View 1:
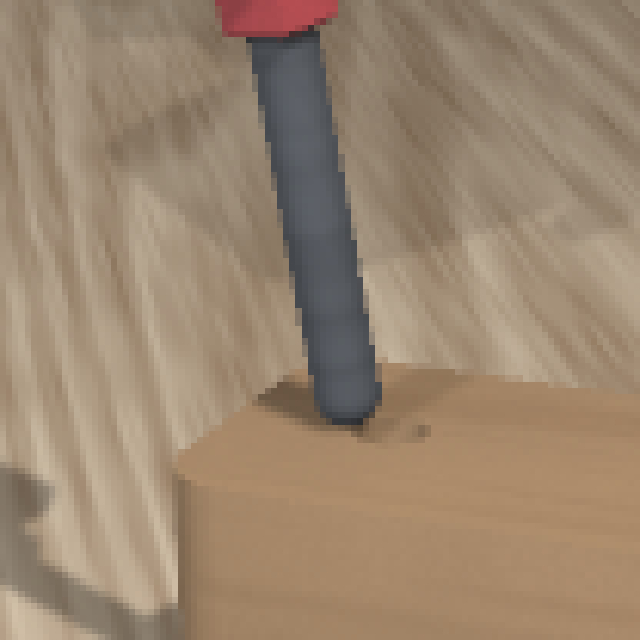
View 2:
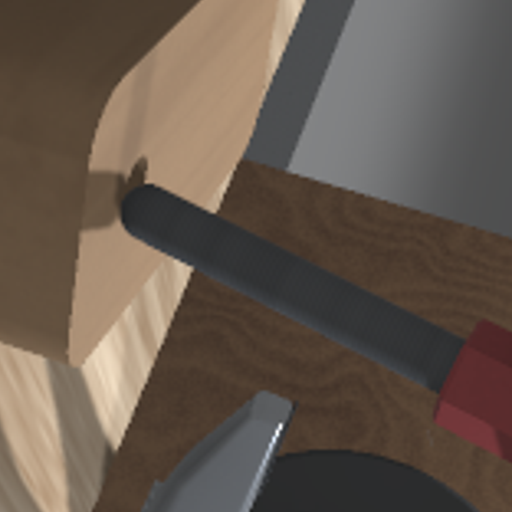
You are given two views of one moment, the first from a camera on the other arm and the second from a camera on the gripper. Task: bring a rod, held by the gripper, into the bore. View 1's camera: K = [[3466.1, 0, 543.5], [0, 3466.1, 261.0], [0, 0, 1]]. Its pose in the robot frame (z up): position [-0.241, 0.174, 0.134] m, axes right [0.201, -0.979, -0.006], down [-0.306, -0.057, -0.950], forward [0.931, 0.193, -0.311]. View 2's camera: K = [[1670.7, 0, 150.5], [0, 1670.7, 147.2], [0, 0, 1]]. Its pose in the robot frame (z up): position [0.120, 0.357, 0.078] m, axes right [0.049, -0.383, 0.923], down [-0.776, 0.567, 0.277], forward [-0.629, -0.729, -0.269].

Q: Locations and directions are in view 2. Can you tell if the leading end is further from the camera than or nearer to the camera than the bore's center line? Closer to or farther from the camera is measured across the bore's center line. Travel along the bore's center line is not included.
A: nearer
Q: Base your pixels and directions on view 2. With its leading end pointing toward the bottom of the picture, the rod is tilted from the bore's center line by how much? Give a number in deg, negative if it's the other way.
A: -9.3
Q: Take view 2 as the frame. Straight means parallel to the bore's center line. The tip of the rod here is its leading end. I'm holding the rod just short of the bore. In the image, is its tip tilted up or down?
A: Up
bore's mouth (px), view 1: [391, 431]
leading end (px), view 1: [352, 422]
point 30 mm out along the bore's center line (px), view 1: [384, 73]
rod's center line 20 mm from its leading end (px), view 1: [312, 197]
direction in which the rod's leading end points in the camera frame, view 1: [0.14, 0.91, 0.39]
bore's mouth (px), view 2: [135, 185]
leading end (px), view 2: [124, 200]
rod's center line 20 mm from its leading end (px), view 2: [307, 293]
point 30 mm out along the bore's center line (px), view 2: [430, 275]
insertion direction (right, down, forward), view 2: [-0.92, -0.28, 0.27]
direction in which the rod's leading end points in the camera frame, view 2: [-0.86, -0.43, 0.27]
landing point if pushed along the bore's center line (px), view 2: [121, 199]
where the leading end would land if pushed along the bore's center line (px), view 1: [352, 425]
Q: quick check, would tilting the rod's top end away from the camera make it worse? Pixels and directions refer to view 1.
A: no
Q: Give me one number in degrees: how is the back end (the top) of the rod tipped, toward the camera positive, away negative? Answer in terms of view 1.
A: +4.8°
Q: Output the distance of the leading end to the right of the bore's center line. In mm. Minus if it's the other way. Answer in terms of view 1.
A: -3.1
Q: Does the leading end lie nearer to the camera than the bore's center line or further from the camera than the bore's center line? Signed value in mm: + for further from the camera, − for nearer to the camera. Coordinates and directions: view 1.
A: +1.6
